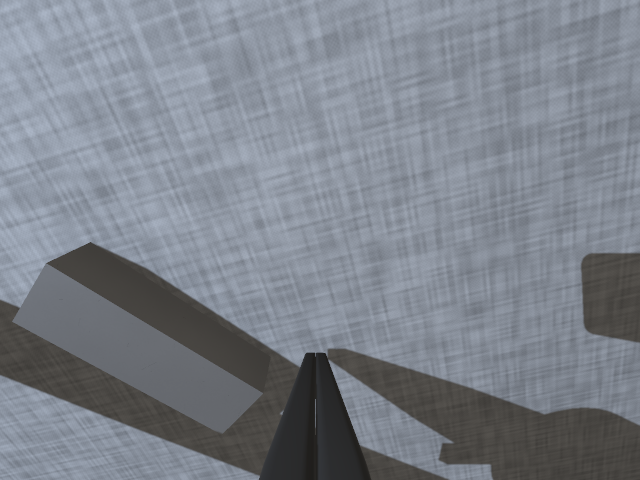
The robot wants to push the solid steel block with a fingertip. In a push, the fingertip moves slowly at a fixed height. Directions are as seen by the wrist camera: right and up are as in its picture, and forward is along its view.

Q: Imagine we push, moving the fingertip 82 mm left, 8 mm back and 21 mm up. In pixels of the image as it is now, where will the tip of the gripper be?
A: [145, 320]

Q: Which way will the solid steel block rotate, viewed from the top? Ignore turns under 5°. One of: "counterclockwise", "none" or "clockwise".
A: none
